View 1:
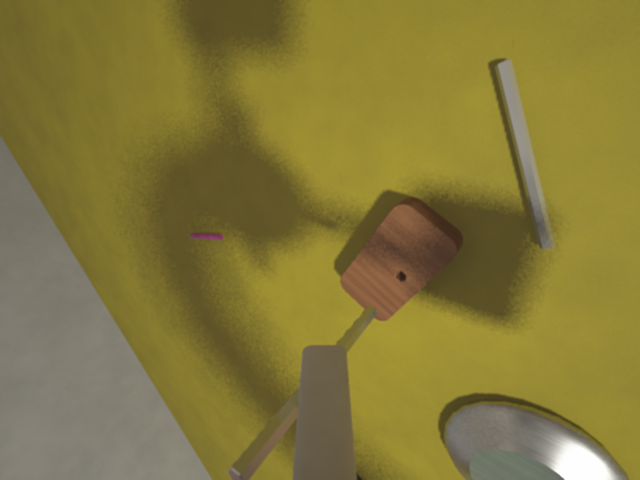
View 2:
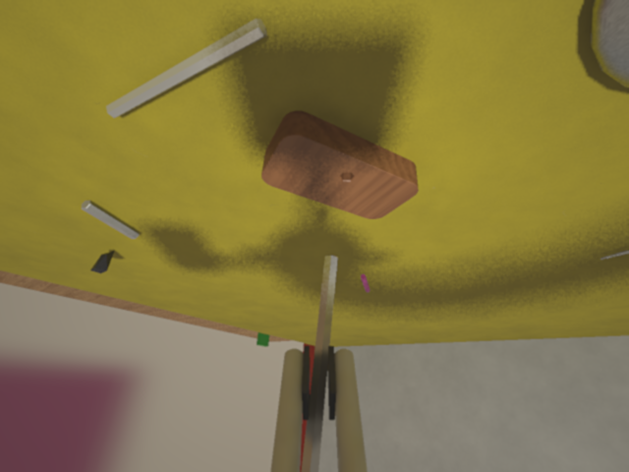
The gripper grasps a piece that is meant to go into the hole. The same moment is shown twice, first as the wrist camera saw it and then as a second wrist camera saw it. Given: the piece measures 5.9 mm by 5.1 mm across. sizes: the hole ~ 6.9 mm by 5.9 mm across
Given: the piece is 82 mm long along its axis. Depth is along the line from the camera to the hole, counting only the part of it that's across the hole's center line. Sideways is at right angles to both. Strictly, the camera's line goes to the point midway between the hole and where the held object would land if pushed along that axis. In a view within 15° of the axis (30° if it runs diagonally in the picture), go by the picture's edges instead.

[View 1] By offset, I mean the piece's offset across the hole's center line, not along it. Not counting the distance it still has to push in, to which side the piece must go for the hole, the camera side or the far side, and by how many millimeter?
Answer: To the far side, 6.8 mm.
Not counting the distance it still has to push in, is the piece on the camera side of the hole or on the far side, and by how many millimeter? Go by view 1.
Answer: On the camera side, 6.8 mm.
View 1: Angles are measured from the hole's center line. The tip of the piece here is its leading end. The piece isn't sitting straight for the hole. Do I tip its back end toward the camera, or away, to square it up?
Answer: Away
